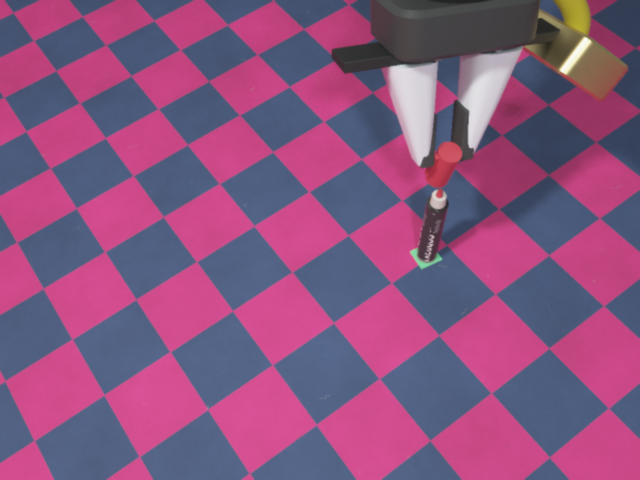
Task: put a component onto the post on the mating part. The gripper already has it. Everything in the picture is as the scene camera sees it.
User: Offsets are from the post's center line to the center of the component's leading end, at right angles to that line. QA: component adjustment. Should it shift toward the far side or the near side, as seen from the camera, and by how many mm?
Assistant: Far side, 8.6 mm
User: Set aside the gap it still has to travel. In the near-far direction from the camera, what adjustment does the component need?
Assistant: Move it farther from the camera.
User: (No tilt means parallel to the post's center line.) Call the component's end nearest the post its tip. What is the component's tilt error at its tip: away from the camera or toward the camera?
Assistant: The tip is off by 5° away from the camera.
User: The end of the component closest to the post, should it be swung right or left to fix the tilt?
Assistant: It should be swung right.
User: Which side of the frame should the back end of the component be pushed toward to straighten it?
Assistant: Left
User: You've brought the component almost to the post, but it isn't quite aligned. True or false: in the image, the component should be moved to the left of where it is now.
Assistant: False
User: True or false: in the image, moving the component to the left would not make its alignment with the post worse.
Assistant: False
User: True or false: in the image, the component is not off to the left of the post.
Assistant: False
